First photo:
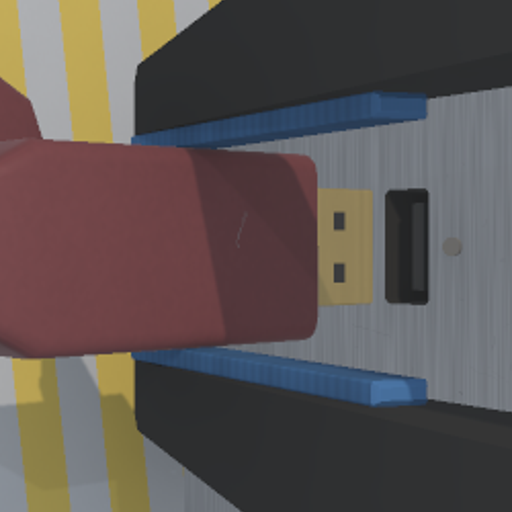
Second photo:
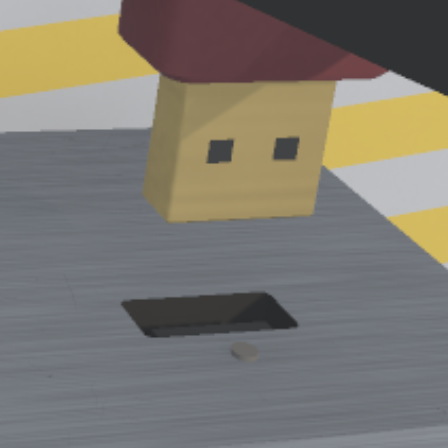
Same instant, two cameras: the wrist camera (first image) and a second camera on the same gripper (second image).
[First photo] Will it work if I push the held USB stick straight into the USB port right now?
Yes. It's lined up and straight, so guide it straight in.

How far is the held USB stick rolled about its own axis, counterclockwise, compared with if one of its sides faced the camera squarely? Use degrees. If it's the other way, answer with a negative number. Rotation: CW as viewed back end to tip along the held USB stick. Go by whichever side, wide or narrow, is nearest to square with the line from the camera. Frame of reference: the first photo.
0
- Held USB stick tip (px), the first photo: (355, 246)
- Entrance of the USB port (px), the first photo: (406, 246)
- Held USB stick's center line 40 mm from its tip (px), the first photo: (67, 248)
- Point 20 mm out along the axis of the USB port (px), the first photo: (285, 246)
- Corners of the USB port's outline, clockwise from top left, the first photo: (385, 189), (428, 187), (428, 305), (385, 303)
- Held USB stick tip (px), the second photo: (226, 206)
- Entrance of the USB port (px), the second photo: (209, 314)
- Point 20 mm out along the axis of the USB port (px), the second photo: (249, 67)
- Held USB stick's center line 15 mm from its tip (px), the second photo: (257, 17)
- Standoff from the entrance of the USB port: 8.9 mm
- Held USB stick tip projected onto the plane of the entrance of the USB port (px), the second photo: (209, 314)
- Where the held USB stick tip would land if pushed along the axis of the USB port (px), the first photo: (406, 246)
